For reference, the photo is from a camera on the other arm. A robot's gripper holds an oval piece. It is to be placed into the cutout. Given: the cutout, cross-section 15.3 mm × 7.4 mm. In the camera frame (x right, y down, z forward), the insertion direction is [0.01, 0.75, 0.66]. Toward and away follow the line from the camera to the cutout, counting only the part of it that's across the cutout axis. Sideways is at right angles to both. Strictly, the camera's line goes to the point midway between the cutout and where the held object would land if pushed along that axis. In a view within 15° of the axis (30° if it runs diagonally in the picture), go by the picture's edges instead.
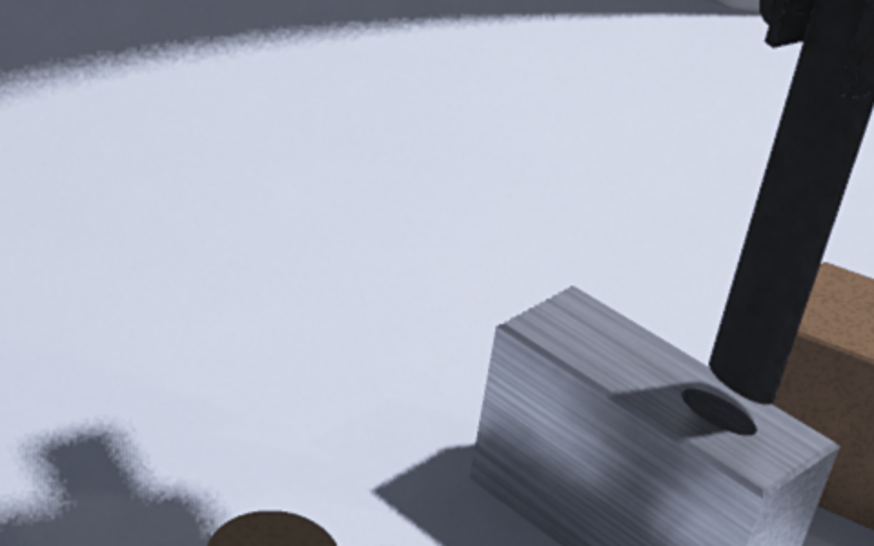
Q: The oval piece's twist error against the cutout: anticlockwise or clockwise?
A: The twist error is clockwise.
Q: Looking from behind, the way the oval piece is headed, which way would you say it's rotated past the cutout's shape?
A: Clockwise.
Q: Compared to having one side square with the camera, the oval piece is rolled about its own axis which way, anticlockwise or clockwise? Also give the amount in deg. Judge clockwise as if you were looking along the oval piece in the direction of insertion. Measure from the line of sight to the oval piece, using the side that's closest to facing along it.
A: clockwise, 35°
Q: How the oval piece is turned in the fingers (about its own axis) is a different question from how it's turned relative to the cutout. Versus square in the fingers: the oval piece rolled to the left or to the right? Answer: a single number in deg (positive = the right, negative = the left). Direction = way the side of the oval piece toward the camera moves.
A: 7
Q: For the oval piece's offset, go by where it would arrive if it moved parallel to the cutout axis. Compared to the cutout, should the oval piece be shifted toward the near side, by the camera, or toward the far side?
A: Toward the near side, 3.8 mm.
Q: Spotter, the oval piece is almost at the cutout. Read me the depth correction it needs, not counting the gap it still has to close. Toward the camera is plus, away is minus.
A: +3.8 mm
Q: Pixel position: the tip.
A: (740, 381)
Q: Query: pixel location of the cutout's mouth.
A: (718, 411)
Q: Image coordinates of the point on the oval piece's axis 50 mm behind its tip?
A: (818, 134)
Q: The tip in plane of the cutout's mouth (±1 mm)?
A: no
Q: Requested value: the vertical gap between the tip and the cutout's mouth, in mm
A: 5.0 mm
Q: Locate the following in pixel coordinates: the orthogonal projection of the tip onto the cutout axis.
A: (725, 390)
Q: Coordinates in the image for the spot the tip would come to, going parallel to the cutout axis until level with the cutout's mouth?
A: (734, 402)
